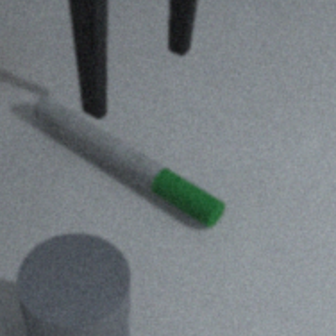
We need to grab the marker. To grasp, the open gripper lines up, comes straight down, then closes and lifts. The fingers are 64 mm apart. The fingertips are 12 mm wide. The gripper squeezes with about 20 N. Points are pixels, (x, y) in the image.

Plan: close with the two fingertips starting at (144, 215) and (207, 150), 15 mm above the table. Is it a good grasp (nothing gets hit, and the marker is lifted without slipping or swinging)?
No.
